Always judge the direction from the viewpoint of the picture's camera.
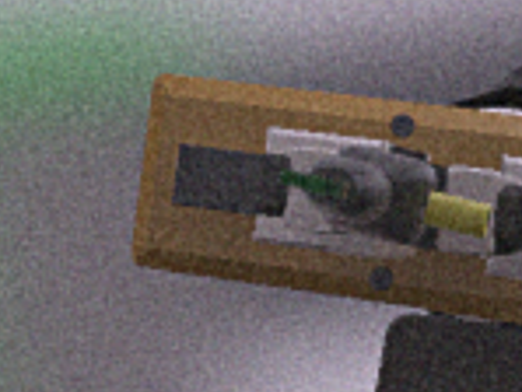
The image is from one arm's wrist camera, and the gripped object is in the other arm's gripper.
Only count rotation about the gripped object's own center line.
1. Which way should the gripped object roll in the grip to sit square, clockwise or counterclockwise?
Counterclockwise
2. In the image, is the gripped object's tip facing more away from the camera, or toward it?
Toward
